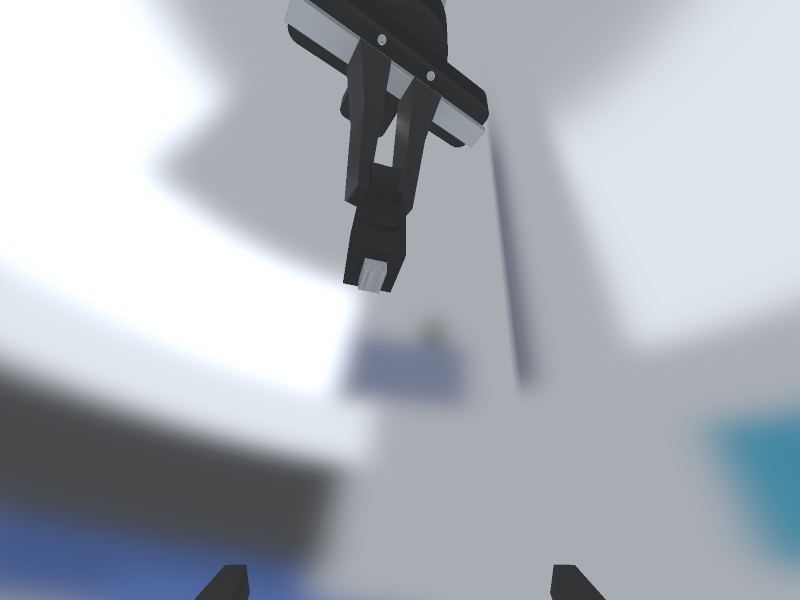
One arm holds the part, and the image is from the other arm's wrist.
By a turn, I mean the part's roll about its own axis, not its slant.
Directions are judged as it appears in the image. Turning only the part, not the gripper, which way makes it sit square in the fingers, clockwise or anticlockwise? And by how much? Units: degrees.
16° clockwise

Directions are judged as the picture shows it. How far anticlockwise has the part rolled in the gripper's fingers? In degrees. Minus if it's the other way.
16

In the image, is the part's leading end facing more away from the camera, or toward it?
toward
